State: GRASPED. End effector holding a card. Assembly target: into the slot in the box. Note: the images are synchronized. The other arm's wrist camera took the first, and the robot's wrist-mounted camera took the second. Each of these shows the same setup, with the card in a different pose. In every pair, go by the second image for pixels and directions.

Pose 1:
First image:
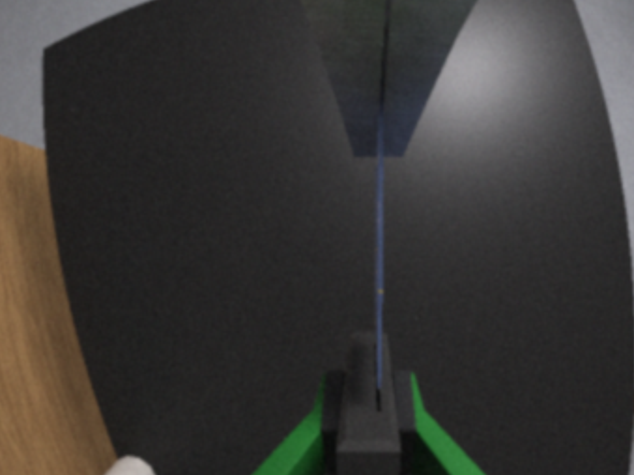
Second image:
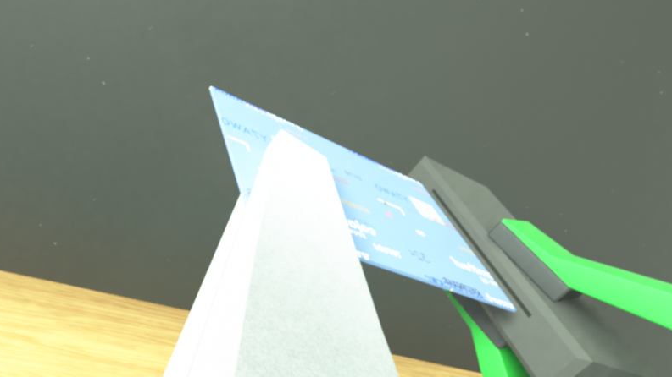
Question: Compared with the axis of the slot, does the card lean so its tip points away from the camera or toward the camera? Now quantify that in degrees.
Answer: 0°
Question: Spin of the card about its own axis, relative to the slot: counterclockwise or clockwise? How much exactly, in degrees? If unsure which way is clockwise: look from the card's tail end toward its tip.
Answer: 0°
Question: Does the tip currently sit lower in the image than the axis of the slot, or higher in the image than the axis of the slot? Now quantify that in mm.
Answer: 0 mm
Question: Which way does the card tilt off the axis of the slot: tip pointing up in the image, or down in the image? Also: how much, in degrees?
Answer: 0°
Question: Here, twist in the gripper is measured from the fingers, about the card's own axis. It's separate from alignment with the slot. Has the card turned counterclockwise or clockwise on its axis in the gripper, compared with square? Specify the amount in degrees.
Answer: 0°

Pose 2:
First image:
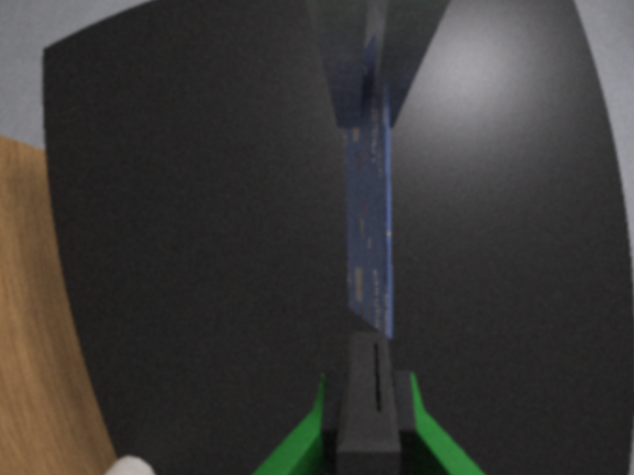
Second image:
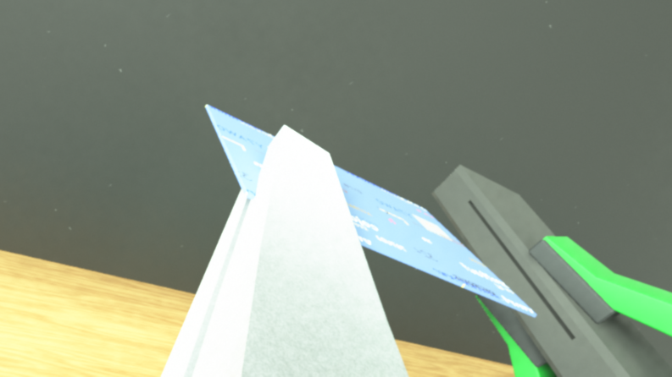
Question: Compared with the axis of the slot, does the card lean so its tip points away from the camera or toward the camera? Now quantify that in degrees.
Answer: Toward, 6°
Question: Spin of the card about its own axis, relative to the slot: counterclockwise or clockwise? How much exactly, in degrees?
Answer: Counterclockwise, 13°
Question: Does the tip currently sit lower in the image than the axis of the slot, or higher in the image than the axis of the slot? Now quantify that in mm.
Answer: Lower, 3 mm
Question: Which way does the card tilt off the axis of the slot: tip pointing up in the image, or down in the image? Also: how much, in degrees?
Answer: Down, 2°
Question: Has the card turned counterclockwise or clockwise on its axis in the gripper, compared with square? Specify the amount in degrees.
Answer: Counterclockwise, 11°
